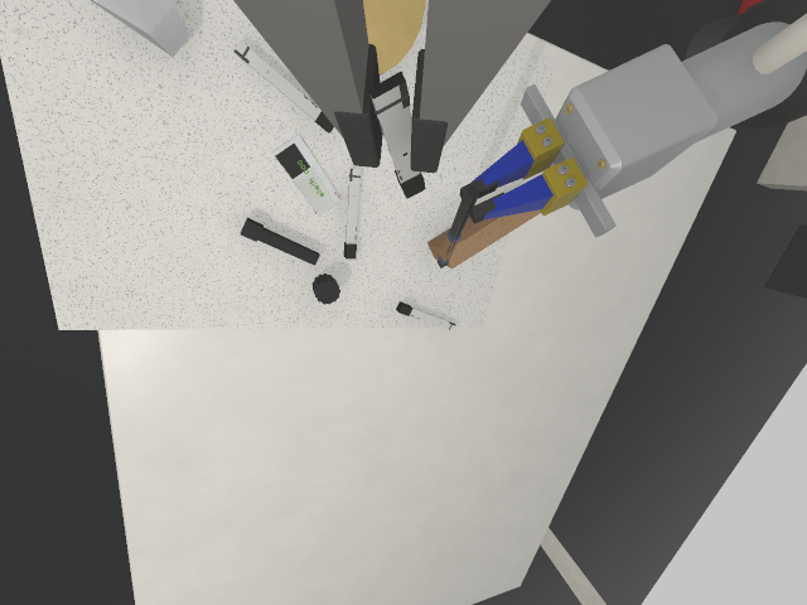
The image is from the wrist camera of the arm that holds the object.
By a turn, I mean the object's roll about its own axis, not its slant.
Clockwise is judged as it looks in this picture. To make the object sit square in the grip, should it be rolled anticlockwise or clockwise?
clockwise
